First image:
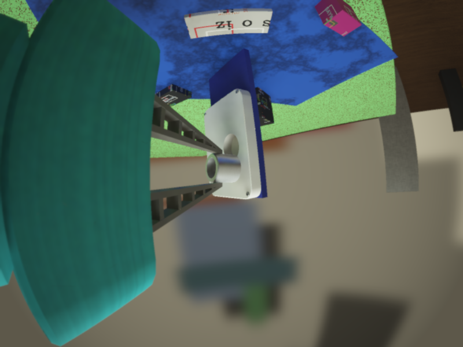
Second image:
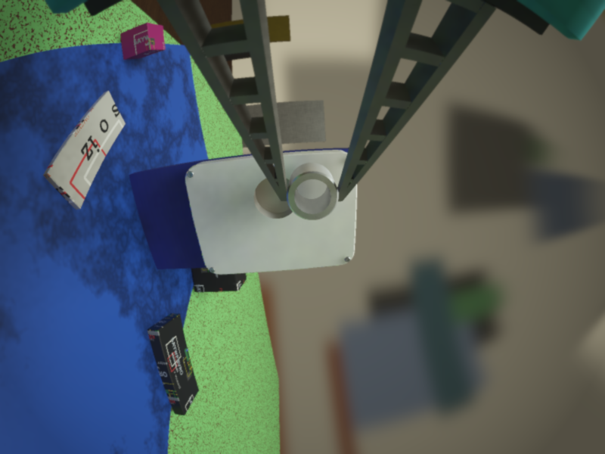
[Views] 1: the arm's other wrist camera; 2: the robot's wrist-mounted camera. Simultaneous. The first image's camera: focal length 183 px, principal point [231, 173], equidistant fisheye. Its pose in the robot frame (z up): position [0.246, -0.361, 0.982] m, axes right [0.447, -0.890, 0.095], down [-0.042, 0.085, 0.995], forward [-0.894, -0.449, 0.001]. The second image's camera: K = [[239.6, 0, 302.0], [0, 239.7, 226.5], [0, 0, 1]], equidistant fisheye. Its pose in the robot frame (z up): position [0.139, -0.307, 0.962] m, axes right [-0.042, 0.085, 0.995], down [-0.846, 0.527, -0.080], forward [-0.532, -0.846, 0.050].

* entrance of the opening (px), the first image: [230, 147]
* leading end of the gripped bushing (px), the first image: [233, 168]
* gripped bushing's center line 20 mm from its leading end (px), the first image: [215, 168]
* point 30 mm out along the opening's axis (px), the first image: [205, 147]
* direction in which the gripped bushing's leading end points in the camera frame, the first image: [0.84, 0.01, 0.54]
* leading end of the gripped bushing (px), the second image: [311, 184]
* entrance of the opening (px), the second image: [276, 197]
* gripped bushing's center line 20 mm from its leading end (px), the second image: [312, 194]
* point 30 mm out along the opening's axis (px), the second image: [274, 214]
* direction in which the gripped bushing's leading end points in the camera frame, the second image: [0.01, -0.44, 0.90]
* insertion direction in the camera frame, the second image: [-0.08, -0.41, 0.91]
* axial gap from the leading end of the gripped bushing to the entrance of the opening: 5.7 mm
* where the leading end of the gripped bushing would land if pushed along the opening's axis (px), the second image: [310, 182]
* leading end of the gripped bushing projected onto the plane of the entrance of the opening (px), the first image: [237, 168]
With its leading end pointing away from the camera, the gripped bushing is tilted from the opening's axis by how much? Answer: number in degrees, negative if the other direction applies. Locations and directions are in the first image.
-2
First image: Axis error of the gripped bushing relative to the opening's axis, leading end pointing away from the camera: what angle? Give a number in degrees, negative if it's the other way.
-2
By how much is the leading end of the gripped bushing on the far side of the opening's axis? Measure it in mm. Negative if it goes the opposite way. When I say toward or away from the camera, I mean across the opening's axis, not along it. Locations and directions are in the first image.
-11.3
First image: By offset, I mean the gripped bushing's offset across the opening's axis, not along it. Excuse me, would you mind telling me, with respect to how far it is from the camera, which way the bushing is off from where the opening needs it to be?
Too near the camera
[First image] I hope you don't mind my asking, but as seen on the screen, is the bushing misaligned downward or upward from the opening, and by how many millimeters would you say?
Downward, 21.8 mm
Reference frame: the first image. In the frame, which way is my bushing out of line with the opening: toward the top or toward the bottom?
bottom
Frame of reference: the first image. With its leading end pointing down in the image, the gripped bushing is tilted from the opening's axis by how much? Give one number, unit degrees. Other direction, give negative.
5
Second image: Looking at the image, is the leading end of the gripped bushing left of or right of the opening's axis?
right
